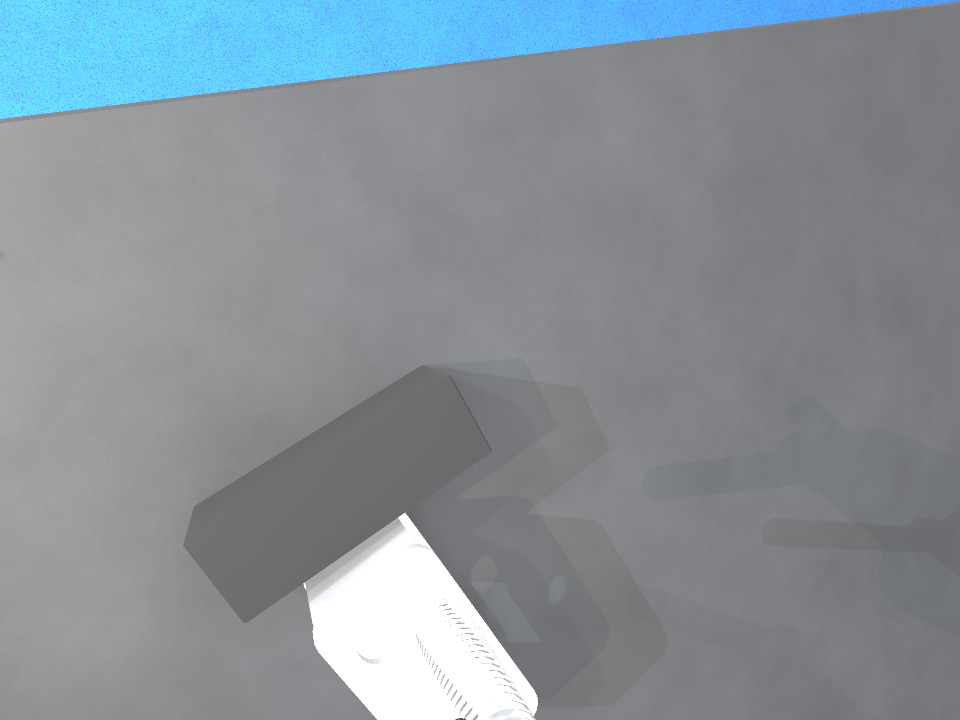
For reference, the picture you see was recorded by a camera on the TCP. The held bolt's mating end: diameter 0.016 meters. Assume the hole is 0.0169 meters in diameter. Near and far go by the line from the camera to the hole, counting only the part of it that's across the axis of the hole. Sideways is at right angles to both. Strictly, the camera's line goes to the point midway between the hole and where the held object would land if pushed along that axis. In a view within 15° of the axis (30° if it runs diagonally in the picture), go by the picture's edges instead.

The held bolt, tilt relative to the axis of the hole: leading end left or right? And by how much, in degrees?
Right, 3°
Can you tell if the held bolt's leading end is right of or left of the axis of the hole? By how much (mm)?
Right, 18.6 mm
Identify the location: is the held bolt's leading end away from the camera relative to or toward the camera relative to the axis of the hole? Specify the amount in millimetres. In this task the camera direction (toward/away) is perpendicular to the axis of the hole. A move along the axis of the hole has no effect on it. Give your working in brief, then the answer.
Leading end at [443, 626], hole at [380, 641]
Gap along the axis ≈ 54.8 mm
Pushed straight in, it lands at [395, 544]
Its miss has a component of 77.1 px toward the camera
Scale that way ≈ 2.51 px/mm
Offset = 77.1 / 2.51 = 30.7 mm
Final answer: Toward, 30.7 mm
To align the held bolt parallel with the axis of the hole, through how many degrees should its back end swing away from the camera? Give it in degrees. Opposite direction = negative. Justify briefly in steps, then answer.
If it were straight, the held bolt would be seen about 36° from end-on
It's seen about 31° from end-on
Its back end leans 36 - 31 = 5° toward the camera, so its leading end points away from the camera
Final answer: 5
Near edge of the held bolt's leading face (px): [433, 603]
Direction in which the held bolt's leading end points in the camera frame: [-0.30, -0.04, 0.95]
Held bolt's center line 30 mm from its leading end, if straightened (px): [486, 699]
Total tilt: 5°
